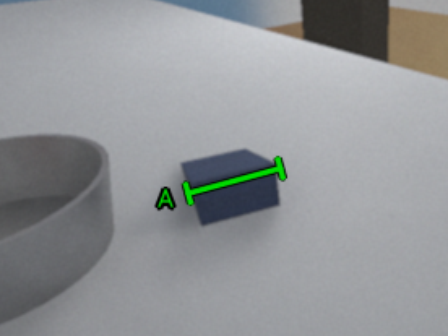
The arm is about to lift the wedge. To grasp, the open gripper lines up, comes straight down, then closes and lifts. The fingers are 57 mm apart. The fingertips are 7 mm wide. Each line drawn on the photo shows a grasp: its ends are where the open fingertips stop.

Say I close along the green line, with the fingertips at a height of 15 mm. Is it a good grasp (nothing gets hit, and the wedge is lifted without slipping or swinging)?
Yes
